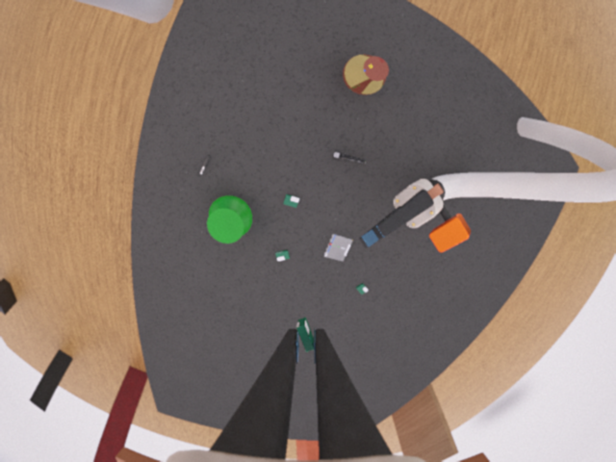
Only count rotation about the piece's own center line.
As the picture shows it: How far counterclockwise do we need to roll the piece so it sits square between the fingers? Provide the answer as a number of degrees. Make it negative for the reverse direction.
-19.7
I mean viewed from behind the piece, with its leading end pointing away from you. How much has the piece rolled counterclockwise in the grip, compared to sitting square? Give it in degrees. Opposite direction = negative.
19.7
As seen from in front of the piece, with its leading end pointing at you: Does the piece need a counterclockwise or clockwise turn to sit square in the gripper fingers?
counterclockwise
